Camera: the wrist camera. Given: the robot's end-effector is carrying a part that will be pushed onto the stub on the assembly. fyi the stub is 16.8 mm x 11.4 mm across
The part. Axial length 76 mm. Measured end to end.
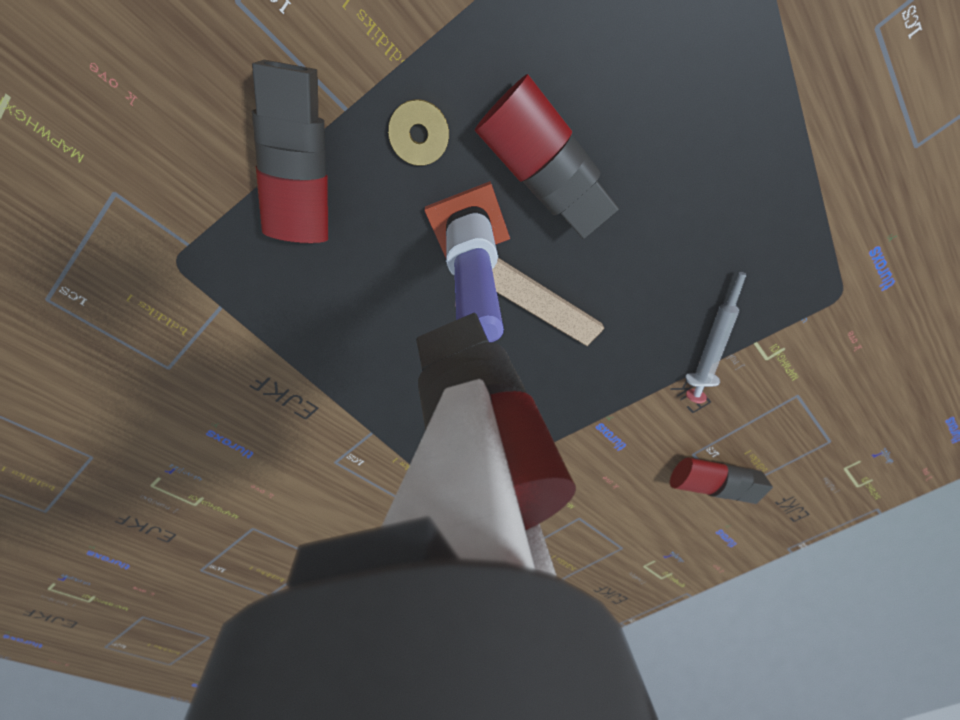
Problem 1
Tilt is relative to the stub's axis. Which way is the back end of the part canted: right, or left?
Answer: It's canted right.
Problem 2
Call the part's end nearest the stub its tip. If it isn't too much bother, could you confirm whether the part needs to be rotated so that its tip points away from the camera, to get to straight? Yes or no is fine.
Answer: No
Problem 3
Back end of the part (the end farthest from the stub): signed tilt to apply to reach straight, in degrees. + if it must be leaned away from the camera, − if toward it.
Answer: 3°
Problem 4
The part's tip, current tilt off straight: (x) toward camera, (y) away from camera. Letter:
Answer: y
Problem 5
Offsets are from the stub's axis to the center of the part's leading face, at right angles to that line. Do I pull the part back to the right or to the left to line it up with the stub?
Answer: right
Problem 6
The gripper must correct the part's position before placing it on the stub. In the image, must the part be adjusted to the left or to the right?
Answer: To the right
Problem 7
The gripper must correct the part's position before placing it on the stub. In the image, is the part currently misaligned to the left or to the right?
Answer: To the left
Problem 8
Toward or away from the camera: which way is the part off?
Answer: Away from the camera
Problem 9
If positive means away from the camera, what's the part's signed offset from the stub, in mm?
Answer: +2 mm
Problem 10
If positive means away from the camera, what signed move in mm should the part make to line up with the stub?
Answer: -2 mm
